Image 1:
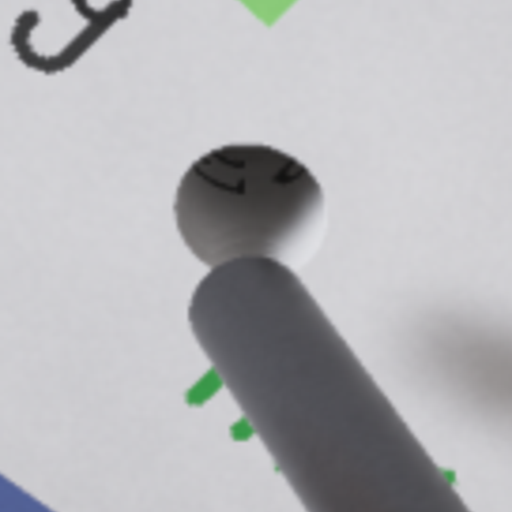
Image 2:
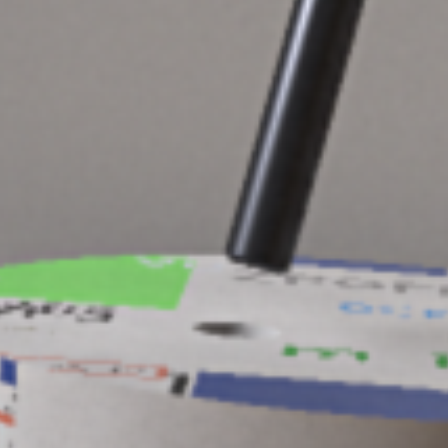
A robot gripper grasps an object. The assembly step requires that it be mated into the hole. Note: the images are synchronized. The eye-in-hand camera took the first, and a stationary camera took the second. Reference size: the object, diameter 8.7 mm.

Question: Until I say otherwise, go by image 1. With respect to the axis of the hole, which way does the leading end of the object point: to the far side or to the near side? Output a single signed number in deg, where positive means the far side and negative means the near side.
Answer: 0

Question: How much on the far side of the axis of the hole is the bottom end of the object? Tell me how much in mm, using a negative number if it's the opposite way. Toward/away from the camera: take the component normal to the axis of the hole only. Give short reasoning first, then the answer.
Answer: Image 1: leading end at (245, 306), hole at (251, 213)
Image 2: leading end at (255, 268), hole at (236, 330)
Let g be the gap along the axis, d the offset away from image 1's camera, and s the offset to the right in image 1
s ≈ -0.7 mm
In image 1 it looks 6.7 mm out along the axis: 0.4 g + 0.91 d = 6.7
In image 2 it looks 8.0 mm out along the axis: 0.98 g - 0.13 d + 0.12 s = 8.0
Solving: g = 8.7 mm, d = 3.5 mm
Final answer: 3.5

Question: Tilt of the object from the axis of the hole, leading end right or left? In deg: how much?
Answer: Left, 15°
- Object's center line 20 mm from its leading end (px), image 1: (332, 432)
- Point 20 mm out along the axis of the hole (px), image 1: (257, 333)
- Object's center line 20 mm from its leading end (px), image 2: (297, 116)
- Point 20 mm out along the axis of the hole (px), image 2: (247, 175)
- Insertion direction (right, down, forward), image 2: [-0.08, 0.99, 0.14]
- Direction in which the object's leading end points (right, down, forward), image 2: [-0.26, 0.96, -0.05]
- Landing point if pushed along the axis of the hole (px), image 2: (250, 335)
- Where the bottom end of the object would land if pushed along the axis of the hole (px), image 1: (243, 255)
